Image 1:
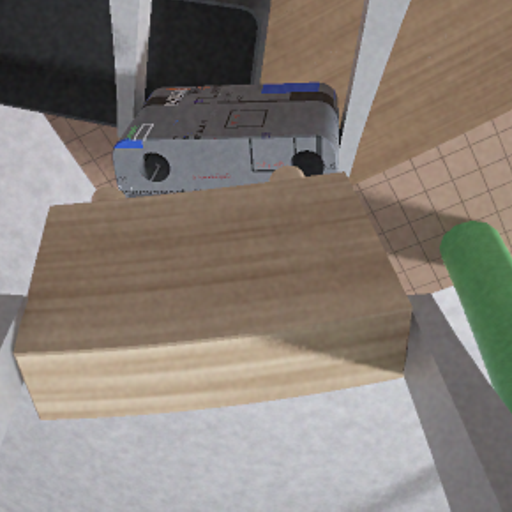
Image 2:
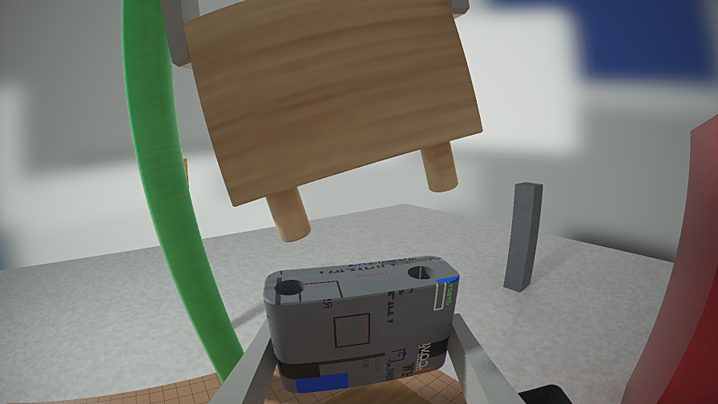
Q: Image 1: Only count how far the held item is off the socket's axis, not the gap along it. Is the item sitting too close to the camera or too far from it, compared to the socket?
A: Too close
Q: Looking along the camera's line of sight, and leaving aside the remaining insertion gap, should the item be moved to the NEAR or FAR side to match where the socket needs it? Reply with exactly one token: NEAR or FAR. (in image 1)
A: FAR
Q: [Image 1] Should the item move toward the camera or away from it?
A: away
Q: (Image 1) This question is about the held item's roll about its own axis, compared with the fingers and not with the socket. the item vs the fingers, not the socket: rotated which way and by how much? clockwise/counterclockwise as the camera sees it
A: counterclockwise, 5°
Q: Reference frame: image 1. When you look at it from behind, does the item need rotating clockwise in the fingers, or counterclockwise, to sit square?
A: clockwise
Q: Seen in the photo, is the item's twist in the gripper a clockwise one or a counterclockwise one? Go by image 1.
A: It's a counterclockwise twist.
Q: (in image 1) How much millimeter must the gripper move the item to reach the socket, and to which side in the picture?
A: 5.3 mm to the right
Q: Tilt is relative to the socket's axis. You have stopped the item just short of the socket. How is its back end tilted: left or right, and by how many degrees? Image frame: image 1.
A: Right, 14°
